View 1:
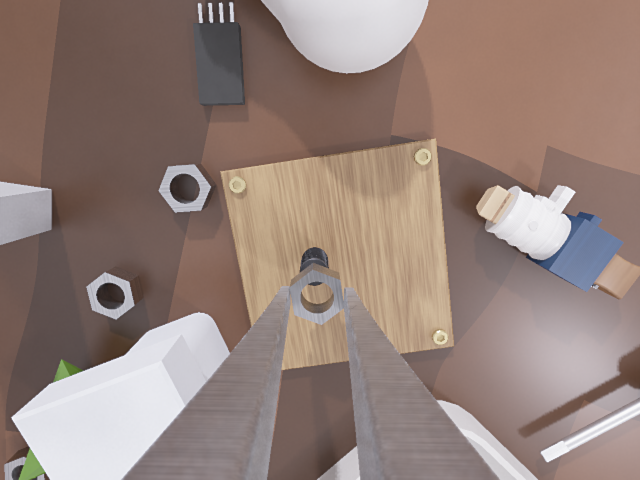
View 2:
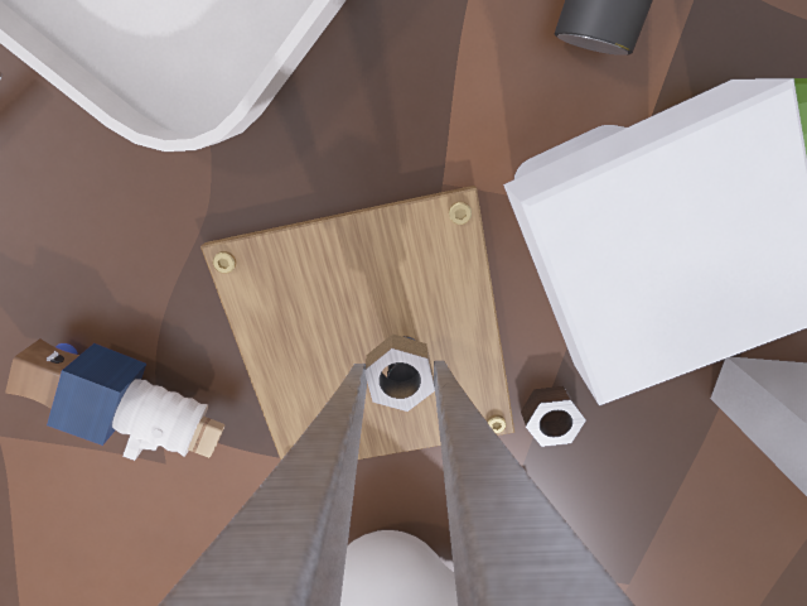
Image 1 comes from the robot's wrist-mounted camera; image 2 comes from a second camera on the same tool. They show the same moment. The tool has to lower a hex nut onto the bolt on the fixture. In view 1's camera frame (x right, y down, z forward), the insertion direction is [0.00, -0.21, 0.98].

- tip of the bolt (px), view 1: (314, 272)
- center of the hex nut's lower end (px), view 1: (317, 288)
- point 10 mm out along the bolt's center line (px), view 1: (313, 281)
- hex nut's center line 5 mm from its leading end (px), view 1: (317, 293)
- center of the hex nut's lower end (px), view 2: (400, 364)
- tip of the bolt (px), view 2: (405, 379)
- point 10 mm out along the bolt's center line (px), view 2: (405, 399)
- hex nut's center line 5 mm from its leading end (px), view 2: (400, 373)
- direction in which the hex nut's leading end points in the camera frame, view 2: [0.00, -0.39, 0.92]
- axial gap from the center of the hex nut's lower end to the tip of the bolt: 1.1 mm
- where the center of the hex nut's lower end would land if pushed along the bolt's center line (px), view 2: (400, 361)
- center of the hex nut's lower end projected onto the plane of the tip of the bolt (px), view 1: (317, 287)
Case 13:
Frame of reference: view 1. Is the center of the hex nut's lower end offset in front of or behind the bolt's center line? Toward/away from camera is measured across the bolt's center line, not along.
behind
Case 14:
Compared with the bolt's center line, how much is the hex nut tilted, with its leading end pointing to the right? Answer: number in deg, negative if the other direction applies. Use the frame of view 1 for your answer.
0.0
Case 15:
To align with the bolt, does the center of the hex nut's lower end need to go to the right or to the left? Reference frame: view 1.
left
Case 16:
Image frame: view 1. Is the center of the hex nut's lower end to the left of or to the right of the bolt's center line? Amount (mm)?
right, 1.2 mm
